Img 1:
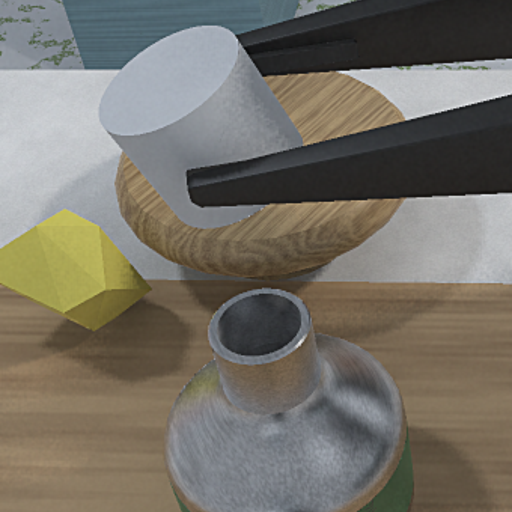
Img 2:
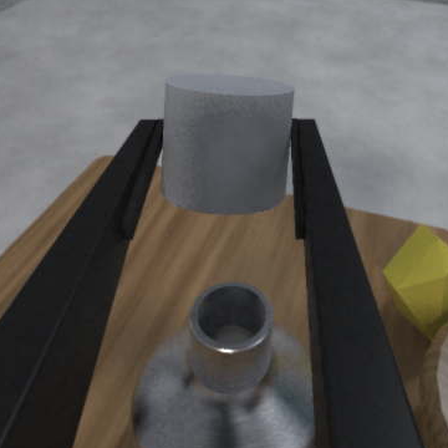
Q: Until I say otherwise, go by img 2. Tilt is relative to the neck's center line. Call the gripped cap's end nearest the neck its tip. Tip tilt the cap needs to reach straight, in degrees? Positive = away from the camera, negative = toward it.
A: +19°
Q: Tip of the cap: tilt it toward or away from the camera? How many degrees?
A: Away, 19°
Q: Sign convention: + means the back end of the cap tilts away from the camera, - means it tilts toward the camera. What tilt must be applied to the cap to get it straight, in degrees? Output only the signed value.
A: -19
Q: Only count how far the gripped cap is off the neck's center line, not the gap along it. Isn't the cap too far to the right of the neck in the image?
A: No
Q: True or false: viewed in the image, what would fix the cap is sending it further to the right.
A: True
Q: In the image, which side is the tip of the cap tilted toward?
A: Left
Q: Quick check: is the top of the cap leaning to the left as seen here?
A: No.
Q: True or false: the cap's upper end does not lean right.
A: false
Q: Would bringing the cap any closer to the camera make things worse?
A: Yes
